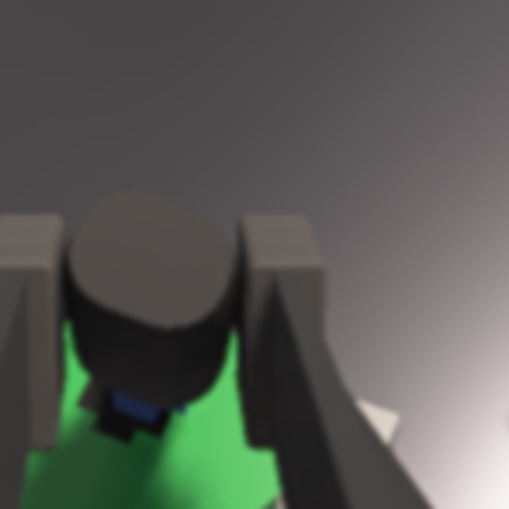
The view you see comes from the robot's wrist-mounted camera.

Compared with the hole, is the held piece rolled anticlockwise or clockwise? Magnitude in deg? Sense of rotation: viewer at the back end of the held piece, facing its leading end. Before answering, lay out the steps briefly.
Across its leading end, its midline runs from (106, 357) to (195, 392)
Matched to the hole, that would run from (107, 356) to (194, 393)
So it's rolled about 2° anticlockwise
So: Anticlockwise, 2°
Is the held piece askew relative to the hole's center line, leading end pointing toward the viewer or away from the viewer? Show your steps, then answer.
If it were straight, the held piece would be seen about 26° from end-on
It's seen about 14° from end-on
Its back end leans 26 - 14 = 12° toward the viewer, so its leading end points away from the viewer
So: Away
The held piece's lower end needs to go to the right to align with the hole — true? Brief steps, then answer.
Leading end at (150, 374), hole at (129, 398)
Gap along the axis ≈ 8.7 mm
Pushed straight in, it lands at (155, 404)
Its miss has a component of 25.0 px to the right
Scale that way ≈ 7.89 px/mm
Offset = 25.0 / 7.89 = 3.2 mm
So: No
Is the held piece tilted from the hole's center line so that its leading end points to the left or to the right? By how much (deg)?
Left, 2°
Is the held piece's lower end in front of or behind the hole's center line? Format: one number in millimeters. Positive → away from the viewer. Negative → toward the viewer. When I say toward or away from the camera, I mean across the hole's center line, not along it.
-1.4
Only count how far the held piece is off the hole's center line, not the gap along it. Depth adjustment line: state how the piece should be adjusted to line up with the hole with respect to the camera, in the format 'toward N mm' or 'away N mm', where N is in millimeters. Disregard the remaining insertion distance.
away 1.4 mm
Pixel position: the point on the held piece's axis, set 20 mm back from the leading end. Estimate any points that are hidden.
(150, 329)
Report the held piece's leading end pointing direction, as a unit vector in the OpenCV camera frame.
[0.00, 0.40, 0.92]
